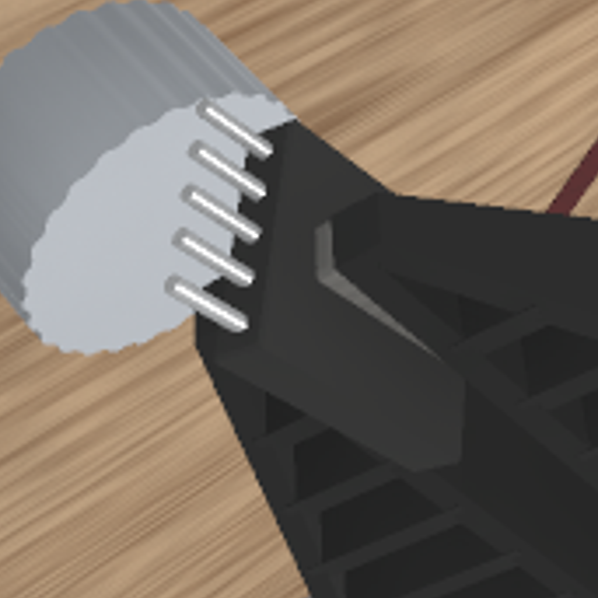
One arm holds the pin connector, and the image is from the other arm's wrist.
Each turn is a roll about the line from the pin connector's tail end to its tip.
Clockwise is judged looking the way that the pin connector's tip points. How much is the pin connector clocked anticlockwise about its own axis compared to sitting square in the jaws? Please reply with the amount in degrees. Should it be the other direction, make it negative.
11.1
